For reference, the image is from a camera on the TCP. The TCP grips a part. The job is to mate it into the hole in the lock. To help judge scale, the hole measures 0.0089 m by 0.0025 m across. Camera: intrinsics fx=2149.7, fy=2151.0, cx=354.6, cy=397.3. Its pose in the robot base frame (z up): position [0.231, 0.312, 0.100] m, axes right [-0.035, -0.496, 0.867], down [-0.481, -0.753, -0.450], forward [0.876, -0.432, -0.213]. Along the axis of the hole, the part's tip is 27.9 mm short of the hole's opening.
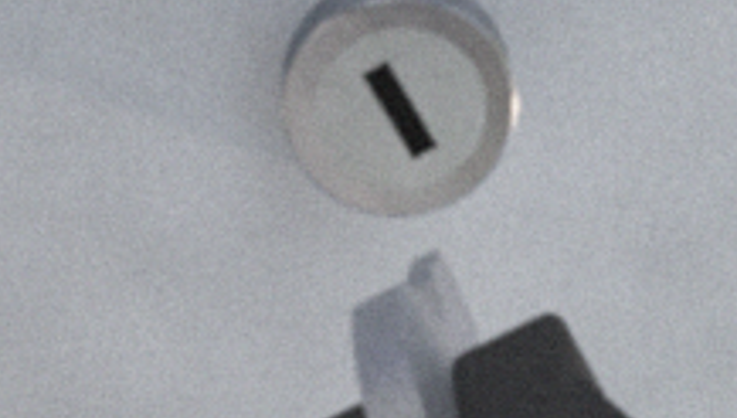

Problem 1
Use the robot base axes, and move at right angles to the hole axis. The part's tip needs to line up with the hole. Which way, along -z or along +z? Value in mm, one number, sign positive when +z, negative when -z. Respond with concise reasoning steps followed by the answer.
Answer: Move right ≈ -0.7 mm, along [0.00, -0.36, 0.93]
Move farther from the camera ≈ -1.6 mm, along [0.00, -0.93, -0.36]
z: -0.7 × 0.93 + -1.6 × -0.36 = -0.1 mm
Answer: -0.1

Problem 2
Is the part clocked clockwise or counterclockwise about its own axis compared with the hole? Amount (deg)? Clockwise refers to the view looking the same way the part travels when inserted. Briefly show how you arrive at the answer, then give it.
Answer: Across its leading end, its midline runs from (419, 274) to (446, 261)
Matched to the hole, that would run from (419, 275) to (445, 261)
So it's rolled about 2° clockwise
Answer: 2° clockwise

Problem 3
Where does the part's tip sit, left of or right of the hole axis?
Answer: right

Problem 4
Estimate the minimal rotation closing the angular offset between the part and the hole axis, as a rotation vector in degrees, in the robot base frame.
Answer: [0, 0, -1]

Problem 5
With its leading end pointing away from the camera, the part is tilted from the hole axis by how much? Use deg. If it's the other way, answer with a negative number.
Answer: -1

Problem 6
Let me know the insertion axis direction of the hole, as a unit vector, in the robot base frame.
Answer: [1.00, 0.00, 0.00]

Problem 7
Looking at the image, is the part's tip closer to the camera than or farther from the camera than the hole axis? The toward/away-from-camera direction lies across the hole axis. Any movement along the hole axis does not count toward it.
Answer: farther

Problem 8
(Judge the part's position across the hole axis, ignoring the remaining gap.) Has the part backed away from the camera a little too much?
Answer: Yes
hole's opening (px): (400, 110)
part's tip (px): (432, 268)
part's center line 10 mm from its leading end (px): (443, 331)
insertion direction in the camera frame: [-0.03, -0.48, 0.88]
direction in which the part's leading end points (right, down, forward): [-0.05, -0.49, 0.87]
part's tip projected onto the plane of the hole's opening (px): (411, 127)
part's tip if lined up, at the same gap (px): (420, 249)
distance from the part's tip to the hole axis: 1.8 mm
